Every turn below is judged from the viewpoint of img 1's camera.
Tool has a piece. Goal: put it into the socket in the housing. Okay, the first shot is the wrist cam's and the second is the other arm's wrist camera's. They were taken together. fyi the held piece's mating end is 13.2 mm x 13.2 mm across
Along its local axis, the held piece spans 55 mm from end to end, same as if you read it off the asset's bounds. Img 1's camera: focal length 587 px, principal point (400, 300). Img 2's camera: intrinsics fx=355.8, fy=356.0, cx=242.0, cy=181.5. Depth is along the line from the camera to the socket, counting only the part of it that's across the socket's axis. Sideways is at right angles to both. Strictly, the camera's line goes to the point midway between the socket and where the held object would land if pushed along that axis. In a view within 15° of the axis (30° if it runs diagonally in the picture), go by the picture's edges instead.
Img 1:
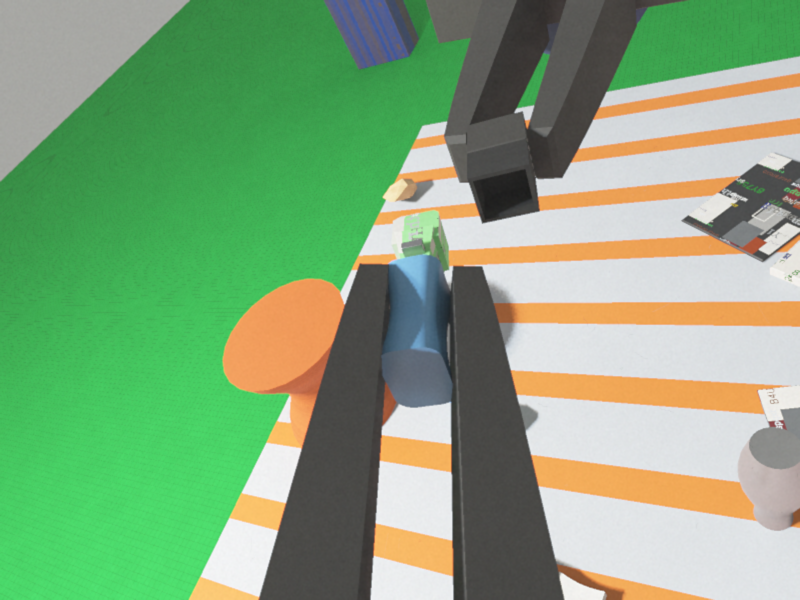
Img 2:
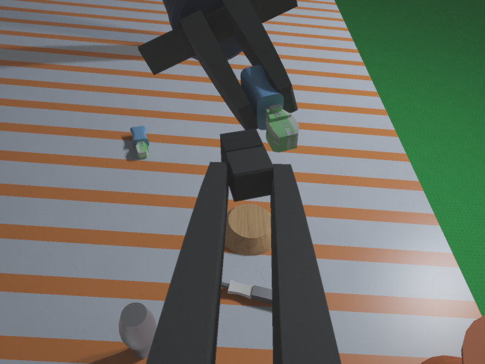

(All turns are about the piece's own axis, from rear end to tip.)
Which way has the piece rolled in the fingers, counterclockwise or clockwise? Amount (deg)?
Counterclockwise, 16 deg
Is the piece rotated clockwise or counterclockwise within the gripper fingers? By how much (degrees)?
Counterclockwise, 16 deg
